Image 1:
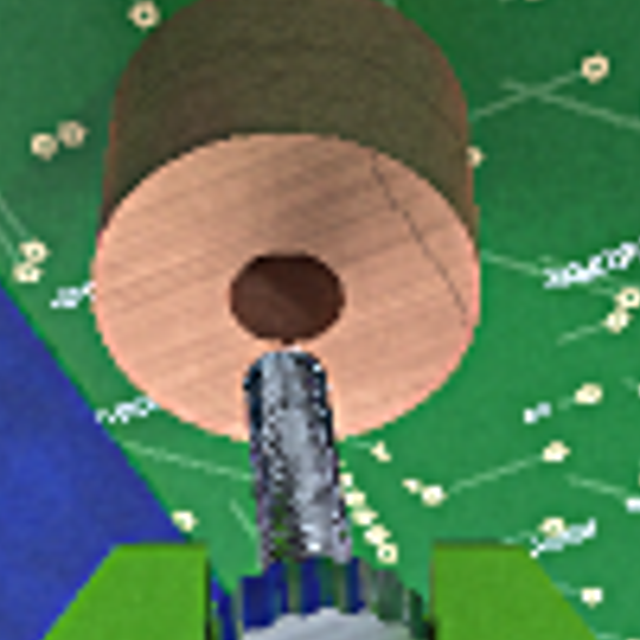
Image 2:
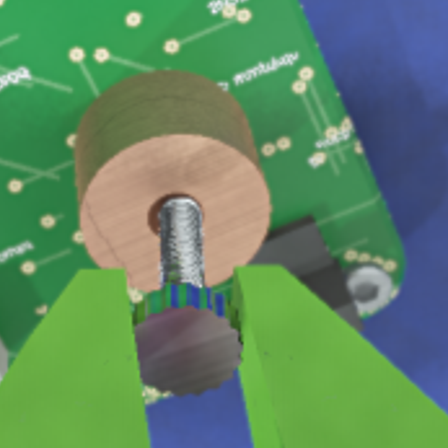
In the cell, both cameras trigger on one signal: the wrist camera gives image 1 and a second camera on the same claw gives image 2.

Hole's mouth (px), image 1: (286, 298)
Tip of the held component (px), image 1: (284, 379)
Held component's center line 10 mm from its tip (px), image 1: (302, 526)
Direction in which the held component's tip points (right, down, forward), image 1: [-0.09, -0.72, 0.69]
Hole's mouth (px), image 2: (175, 217)
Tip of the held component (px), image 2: (180, 215)
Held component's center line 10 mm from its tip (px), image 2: (182, 279)
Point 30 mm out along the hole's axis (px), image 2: (215, 427)
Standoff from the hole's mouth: 3.1 mm
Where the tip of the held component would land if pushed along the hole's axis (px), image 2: (177, 197)
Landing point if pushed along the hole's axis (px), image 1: (285, 336)
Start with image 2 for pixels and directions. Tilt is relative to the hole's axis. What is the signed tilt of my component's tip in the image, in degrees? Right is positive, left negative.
5°
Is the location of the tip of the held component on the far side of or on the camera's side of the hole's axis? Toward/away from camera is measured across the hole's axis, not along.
Camera's side
